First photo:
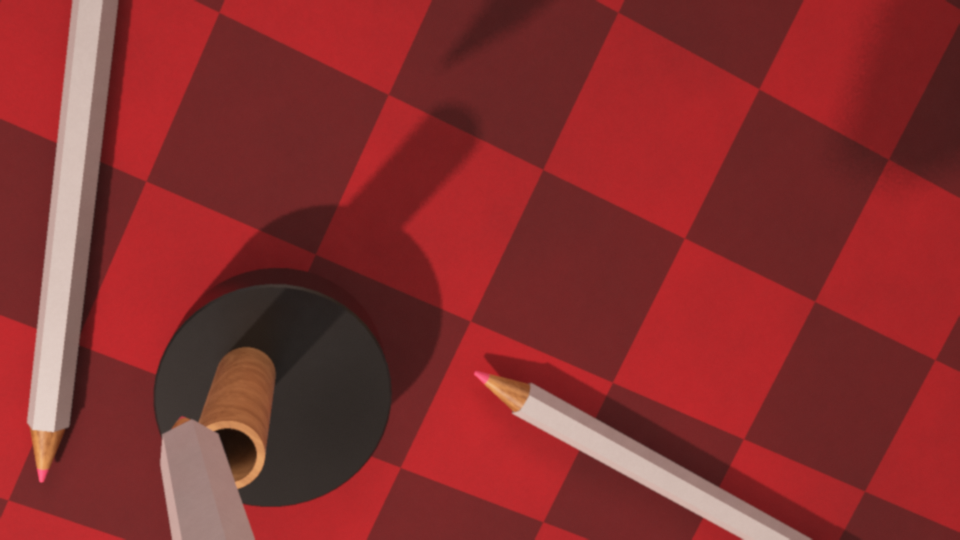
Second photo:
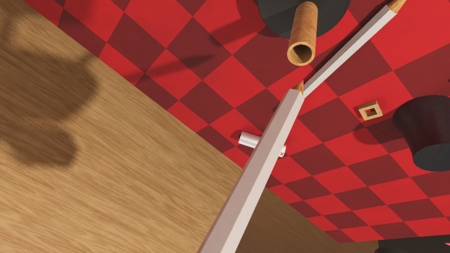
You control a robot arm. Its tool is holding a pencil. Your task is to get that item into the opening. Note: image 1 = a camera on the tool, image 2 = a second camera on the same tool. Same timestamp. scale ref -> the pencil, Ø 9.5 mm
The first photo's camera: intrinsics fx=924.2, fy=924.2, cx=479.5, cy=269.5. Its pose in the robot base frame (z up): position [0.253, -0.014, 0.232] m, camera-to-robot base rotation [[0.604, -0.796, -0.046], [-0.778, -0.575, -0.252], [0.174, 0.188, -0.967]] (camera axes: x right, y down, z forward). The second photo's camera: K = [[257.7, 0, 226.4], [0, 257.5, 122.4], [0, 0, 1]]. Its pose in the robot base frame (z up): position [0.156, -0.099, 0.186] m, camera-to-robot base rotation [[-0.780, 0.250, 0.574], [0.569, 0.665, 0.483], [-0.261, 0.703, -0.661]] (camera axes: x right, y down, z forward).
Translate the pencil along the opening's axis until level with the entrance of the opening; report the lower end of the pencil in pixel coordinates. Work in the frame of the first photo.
[186, 407]
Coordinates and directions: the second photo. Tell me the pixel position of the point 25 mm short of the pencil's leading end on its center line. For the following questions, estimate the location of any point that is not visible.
[287, 110]
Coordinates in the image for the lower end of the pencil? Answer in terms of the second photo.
[302, 80]
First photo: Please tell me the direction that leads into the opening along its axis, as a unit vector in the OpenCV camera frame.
[-0.17, -0.19, 0.97]
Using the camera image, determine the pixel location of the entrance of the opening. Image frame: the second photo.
[300, 54]
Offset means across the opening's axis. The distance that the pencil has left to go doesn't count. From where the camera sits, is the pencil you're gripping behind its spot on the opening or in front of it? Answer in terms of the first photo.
In front
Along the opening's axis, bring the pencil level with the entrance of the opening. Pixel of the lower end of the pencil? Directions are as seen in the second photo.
[303, 73]
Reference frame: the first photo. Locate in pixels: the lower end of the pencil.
[182, 419]
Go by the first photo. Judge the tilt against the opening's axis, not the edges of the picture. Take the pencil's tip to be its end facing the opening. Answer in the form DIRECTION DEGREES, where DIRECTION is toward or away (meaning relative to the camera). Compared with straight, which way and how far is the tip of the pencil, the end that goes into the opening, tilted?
away 5
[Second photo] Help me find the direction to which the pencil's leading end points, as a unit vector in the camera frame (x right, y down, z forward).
[0.45, -0.62, 0.64]
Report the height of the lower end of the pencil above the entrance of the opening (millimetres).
6.2
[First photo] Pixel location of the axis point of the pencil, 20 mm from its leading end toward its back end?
[192, 460]
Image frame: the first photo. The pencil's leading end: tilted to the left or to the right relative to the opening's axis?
left
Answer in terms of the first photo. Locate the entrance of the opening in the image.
[227, 455]
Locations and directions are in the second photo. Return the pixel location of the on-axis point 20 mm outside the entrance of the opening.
[297, 78]
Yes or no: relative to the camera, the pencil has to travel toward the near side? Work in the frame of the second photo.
Yes
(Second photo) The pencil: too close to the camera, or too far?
Too far
